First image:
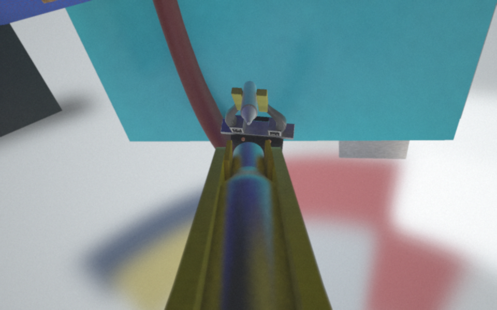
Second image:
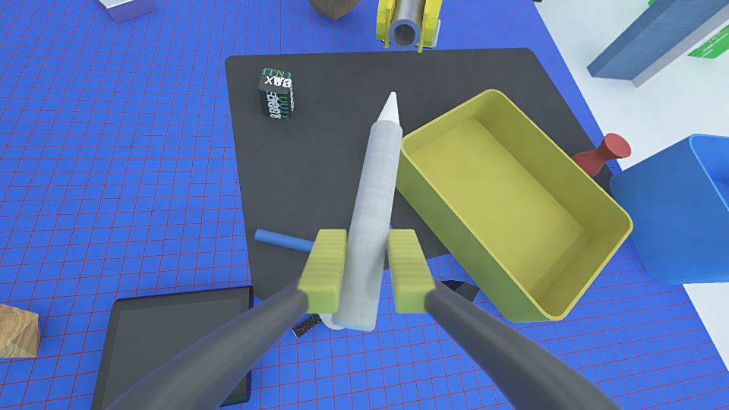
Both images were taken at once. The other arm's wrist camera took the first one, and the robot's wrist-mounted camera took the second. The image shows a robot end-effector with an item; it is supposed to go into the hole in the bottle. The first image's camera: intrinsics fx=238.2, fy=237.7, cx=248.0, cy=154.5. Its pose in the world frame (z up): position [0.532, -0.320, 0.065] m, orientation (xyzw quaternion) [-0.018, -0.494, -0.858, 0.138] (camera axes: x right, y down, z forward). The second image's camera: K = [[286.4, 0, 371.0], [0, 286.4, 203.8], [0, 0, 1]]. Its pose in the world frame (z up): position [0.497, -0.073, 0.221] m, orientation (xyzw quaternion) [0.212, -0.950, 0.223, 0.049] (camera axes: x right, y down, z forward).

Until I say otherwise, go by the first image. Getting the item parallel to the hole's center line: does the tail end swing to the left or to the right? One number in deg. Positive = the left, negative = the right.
+1

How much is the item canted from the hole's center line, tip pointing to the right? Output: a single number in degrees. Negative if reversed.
-1

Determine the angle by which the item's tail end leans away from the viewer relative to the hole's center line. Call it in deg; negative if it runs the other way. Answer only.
+1
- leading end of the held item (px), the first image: (248, 123)
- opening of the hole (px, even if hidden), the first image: (248, 155)
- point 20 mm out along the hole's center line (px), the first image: (248, 138)
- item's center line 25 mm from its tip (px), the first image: (249, 111)
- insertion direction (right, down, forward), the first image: [0.00, 0.52, -0.86]
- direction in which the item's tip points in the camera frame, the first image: [-0.01, 0.50, -0.87]
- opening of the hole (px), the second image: (404, 35)
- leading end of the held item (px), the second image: (393, 93)
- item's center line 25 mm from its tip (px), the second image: (385, 137)
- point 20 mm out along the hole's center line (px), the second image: (399, 61)
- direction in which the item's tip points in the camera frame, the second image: [0.16, -0.88, 0.45]
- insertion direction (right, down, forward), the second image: [0.17, -0.88, 0.43]
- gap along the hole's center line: 41.5 mm
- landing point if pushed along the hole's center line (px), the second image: (404, 35)
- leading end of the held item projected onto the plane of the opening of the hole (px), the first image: (248, 155)
